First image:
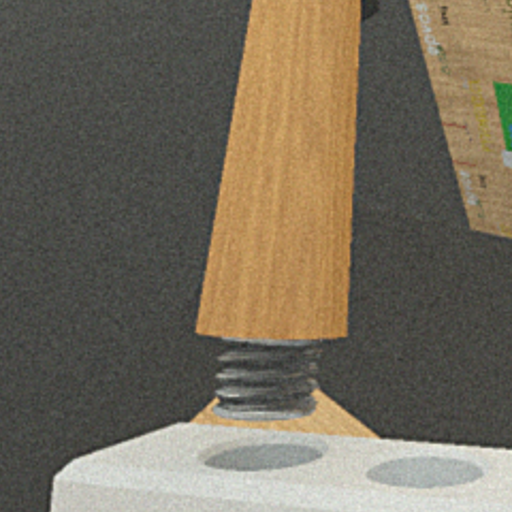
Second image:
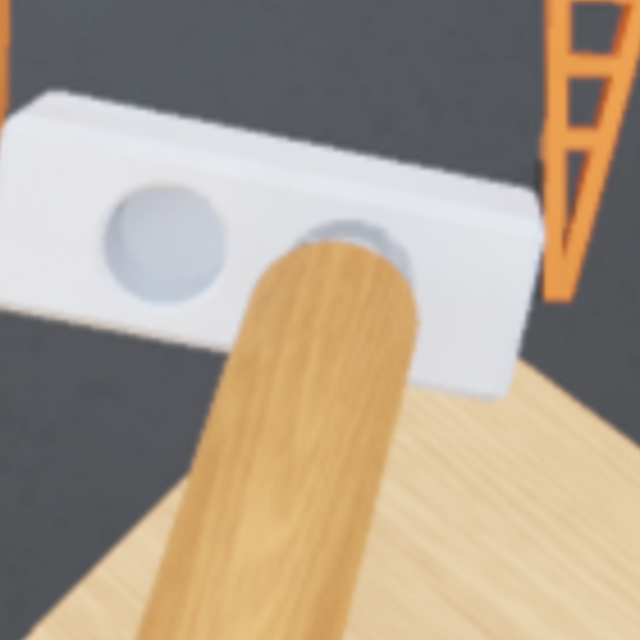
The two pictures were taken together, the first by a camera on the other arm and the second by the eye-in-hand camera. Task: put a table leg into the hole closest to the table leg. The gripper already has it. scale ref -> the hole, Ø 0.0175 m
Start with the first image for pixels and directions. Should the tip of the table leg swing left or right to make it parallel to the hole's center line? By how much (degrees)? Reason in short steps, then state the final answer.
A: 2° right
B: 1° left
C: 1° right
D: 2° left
Tip at [265, 412]
50 mm back along its center line: [297, 104]
If it were straight, that would be at [287, 100]
The difference has a component of 10.9 px right
At about 6.27 px/mm, that's 10.9 / 6.27 = 1.7 mm
Its rear end leans asin(1.7 / 50) = 2° that way, so its tip points left
So: A
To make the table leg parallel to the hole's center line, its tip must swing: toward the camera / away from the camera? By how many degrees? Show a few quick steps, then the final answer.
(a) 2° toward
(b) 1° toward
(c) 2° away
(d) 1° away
If it were straight, the table leg would be seen about 78° from end-on
It's seen about 80° from end-on
Its rear end leans 80 - 78 = 2° away from the camera, so its tip points toward the camera
So: c
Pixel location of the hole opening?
[265, 451]
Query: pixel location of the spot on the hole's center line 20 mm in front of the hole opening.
[274, 322]
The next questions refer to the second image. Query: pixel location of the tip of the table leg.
[342, 287]
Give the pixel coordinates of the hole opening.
[347, 284]
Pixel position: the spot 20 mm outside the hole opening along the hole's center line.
[333, 335]
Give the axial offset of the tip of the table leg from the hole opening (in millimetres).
6.4
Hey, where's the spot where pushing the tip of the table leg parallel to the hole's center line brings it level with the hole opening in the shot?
[346, 273]
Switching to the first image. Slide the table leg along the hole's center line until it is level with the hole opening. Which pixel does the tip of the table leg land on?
[262, 454]
